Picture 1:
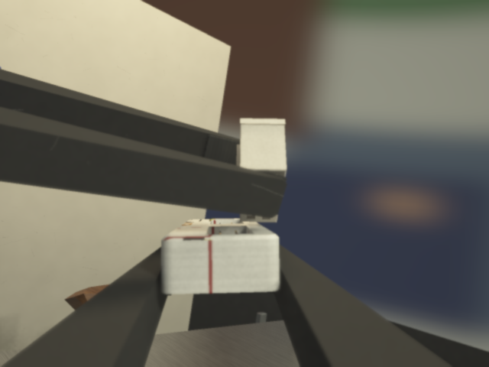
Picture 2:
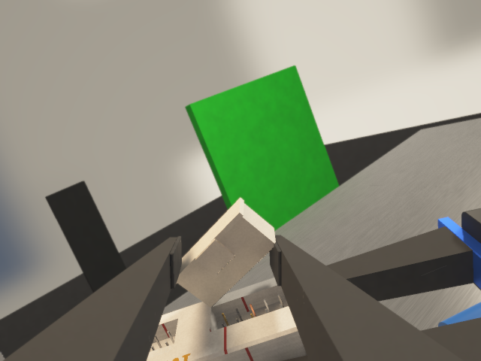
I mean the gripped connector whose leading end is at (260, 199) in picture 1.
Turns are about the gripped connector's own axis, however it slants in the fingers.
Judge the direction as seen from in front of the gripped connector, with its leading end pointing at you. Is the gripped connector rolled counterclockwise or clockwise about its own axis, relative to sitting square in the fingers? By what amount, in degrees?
Counterclockwise, 5°
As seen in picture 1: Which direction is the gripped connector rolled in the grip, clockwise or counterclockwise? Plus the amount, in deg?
Counterclockwise, 5°
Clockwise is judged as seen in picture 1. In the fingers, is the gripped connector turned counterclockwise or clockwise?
Counterclockwise
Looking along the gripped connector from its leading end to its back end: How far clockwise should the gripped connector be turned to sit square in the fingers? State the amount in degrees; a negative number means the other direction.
5
